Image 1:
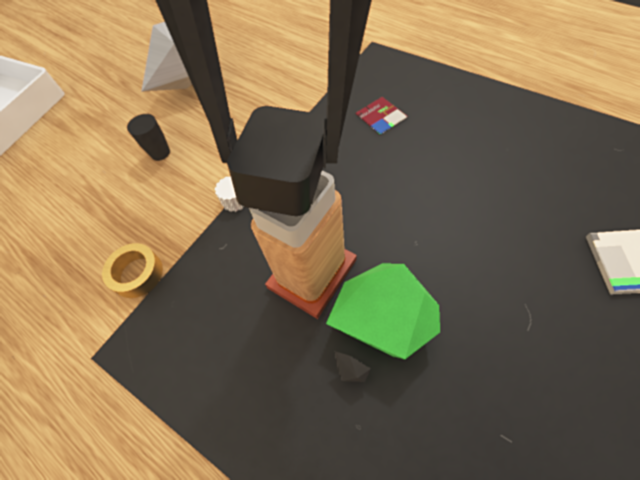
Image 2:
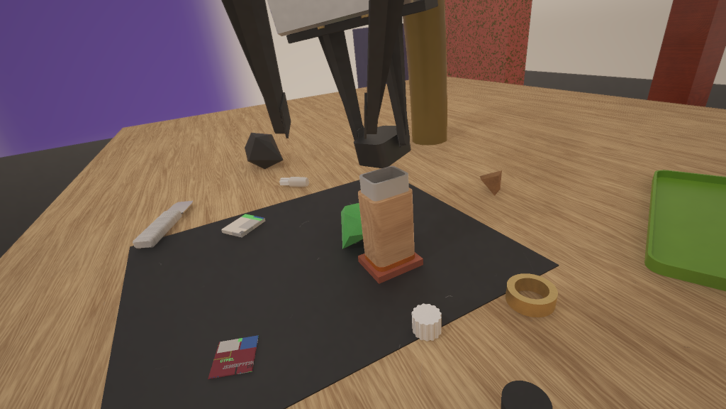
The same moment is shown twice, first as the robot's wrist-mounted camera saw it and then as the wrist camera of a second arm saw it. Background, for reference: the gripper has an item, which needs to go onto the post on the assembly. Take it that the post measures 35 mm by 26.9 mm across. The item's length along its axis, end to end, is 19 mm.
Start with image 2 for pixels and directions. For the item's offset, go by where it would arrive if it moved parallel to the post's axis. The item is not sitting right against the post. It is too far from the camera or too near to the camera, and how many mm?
Too far from the camera, by 1.5 mm.
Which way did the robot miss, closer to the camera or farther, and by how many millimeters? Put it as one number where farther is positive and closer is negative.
+1.5 mm
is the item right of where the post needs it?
yes
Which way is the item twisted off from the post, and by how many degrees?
Counterclockwise, 21°
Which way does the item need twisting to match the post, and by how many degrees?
Clockwise, 21°
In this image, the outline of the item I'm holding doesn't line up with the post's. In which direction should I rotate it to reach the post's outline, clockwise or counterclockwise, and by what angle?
Clockwise, 21°.
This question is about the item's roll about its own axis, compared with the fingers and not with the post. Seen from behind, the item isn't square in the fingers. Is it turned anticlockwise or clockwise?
clockwise
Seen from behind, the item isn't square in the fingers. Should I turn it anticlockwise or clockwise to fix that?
anticlockwise
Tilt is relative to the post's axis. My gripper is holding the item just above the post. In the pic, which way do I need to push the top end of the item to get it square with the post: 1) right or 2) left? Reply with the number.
1
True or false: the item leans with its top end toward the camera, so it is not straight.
True
